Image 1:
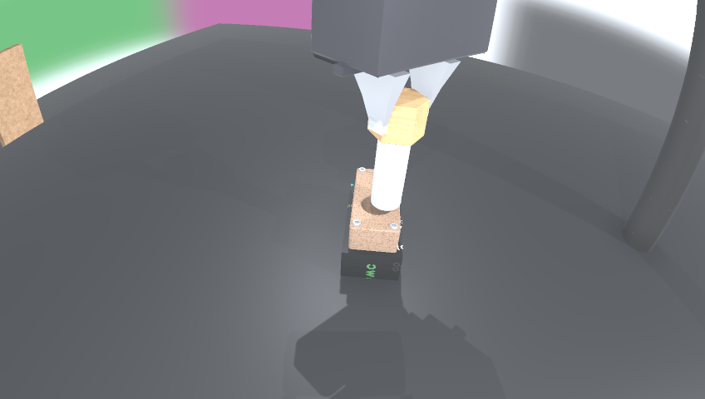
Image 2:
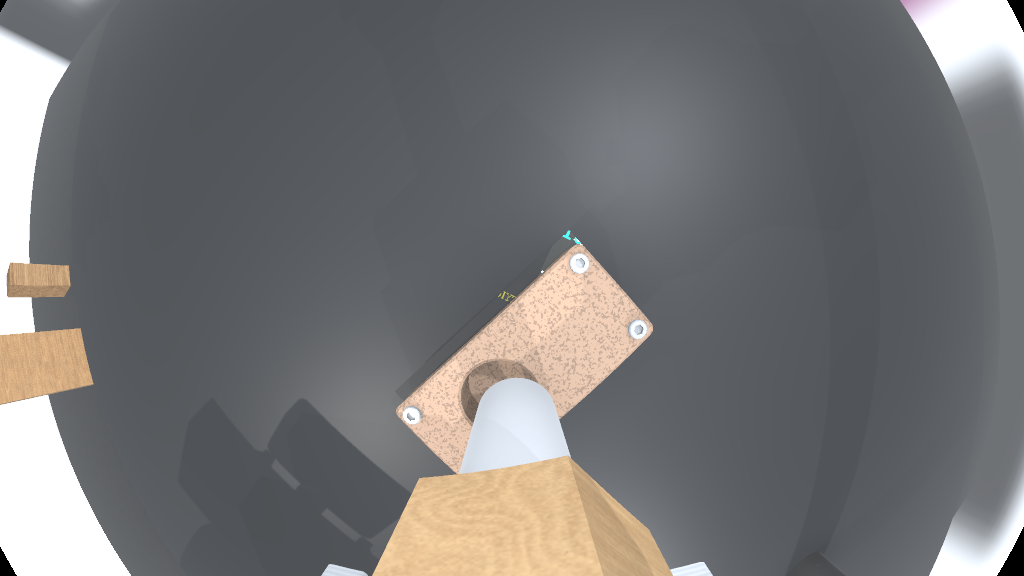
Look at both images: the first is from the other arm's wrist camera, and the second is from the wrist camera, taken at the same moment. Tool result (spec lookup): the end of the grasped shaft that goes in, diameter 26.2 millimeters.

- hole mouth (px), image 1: (376, 204)
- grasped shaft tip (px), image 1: (385, 202)
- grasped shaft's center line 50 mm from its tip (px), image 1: (392, 154)
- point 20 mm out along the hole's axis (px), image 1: (379, 185)
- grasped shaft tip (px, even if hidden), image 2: (516, 412)
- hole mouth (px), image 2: (499, 398)
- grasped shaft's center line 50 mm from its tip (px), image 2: (517, 495)
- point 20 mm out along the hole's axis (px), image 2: (496, 420)
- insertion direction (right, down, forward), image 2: [0.02, 0.02, 1.00]
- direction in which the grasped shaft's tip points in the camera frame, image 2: [0.02, 0.00, 1.00]
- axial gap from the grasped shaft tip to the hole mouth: 2 mm
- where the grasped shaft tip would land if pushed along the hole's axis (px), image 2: (516, 410)
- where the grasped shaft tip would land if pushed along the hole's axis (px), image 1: (385, 204)
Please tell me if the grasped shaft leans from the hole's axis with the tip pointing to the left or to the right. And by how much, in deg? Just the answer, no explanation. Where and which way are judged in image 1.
left, 1 deg
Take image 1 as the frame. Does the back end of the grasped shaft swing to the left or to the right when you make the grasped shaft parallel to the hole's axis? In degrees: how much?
left, 1 deg
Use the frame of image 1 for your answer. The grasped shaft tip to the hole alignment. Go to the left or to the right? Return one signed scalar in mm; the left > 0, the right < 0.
7
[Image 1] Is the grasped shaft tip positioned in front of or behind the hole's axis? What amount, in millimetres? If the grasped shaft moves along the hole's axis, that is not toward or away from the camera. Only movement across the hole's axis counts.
behind, 2 mm
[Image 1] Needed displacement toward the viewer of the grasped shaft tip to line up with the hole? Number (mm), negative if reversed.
2
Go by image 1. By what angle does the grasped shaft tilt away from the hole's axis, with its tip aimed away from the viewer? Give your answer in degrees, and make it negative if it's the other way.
1
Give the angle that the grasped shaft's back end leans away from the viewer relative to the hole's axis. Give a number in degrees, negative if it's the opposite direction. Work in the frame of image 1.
-1
